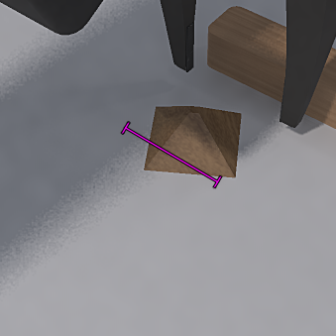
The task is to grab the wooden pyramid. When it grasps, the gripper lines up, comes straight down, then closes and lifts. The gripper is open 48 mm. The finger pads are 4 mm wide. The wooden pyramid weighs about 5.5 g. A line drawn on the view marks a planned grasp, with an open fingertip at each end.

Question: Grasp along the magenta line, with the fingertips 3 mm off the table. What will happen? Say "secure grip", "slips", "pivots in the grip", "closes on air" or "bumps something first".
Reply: slips
